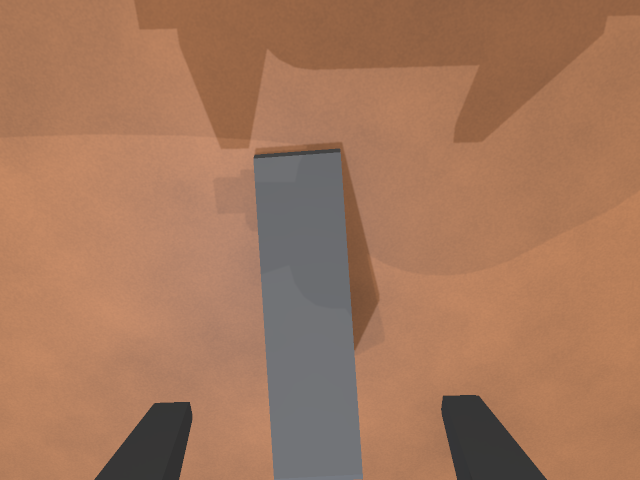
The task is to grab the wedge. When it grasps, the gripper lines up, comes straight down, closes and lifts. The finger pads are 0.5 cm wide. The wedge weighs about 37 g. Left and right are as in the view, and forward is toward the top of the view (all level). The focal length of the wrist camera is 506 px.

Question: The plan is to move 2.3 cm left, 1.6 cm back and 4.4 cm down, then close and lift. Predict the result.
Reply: A finger hits the wedge on the way in.
